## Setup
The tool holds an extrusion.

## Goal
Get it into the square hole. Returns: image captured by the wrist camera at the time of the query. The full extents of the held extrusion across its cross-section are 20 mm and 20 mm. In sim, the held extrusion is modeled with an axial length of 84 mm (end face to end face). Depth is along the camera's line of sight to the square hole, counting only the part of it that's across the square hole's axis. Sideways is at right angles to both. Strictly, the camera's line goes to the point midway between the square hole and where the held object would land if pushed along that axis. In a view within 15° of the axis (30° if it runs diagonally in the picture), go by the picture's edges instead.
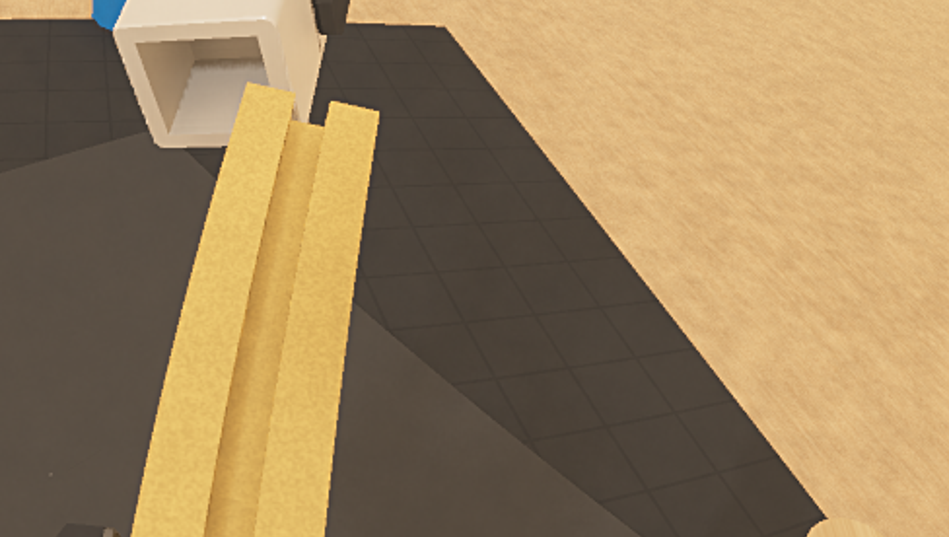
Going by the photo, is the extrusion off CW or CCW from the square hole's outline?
It's off 19° CW.
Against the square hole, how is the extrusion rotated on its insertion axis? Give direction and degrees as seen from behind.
Clockwise 19°
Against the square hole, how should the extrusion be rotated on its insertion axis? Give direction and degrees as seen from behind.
Anticlockwise 19°
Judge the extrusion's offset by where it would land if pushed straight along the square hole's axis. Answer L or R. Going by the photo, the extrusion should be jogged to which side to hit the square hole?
L
